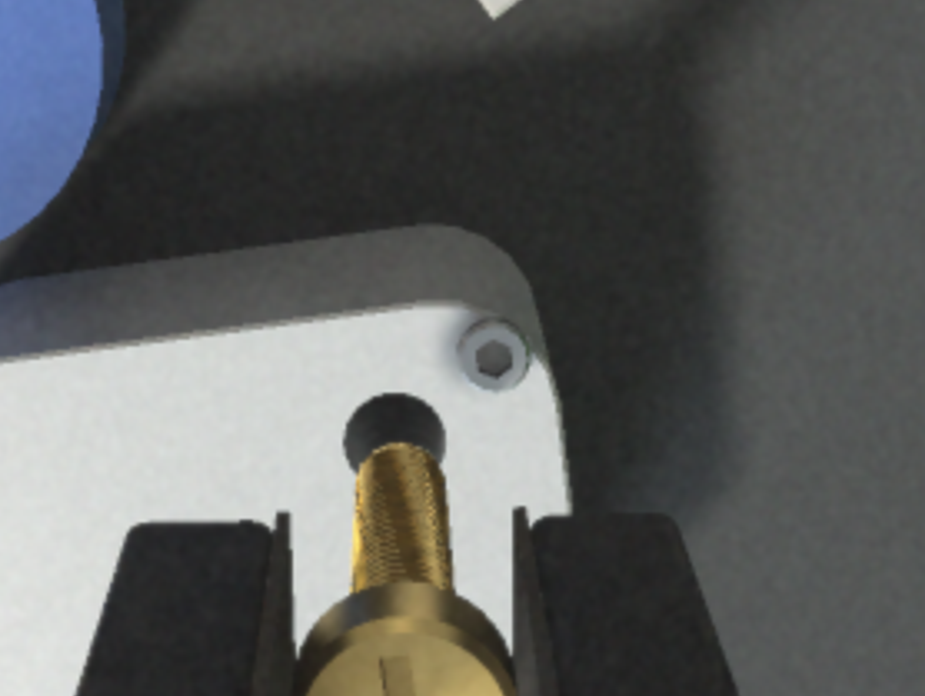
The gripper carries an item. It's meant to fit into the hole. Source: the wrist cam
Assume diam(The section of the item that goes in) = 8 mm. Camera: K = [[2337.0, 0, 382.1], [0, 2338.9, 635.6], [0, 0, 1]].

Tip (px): (400, 485)
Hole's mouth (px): (395, 442)
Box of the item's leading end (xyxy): [356, 442, 445, 528]
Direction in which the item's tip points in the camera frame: [0.00, -0.37, 0.93]
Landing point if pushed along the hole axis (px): (399, 437)
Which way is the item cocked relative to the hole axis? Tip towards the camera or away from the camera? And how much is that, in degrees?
0°
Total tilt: 0°
